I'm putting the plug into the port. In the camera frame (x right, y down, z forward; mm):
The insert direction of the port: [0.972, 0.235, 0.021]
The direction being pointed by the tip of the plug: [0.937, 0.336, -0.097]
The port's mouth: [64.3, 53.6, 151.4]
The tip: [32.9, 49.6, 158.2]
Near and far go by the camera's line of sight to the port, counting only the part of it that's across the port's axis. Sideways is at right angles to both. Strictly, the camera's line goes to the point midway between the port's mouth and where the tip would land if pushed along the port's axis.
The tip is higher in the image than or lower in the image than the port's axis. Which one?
Lower
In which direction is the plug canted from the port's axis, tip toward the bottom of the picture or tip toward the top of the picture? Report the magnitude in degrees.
8° down
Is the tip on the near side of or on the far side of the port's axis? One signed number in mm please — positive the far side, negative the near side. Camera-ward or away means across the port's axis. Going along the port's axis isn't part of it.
+8.1
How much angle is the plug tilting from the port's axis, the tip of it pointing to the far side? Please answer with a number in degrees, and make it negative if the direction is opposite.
-5
